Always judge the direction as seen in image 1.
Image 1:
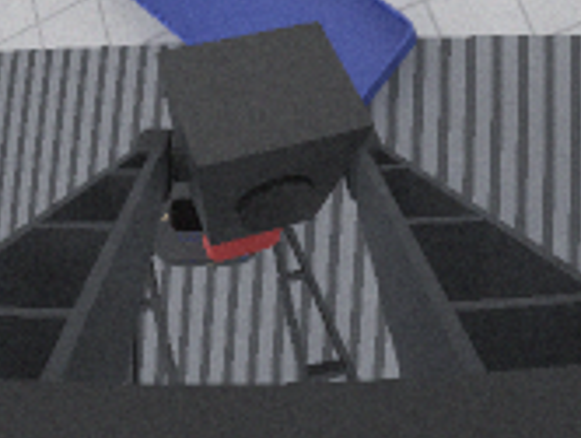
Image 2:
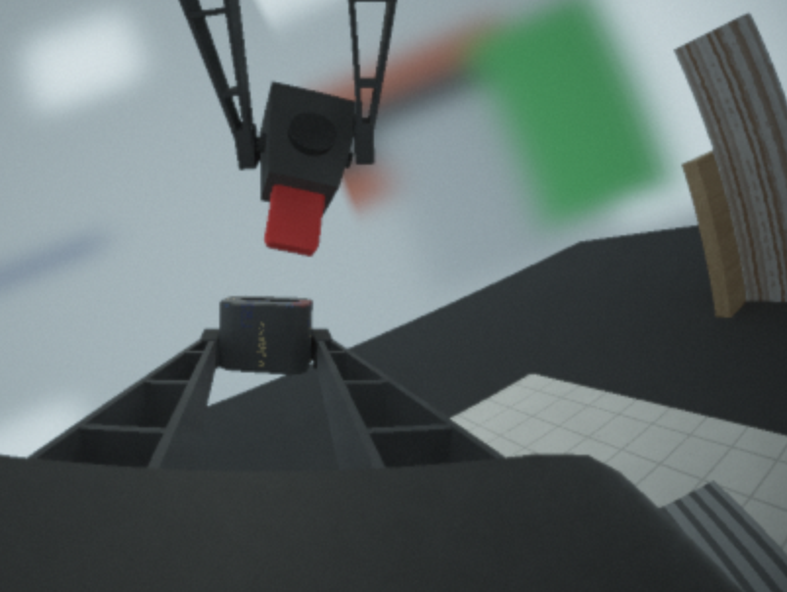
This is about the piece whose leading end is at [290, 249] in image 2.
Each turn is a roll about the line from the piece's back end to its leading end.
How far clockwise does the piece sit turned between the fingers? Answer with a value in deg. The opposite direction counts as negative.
-19
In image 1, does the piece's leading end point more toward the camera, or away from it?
Away
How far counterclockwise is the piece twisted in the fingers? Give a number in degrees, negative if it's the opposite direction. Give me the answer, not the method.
19
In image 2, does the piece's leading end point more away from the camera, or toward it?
Toward
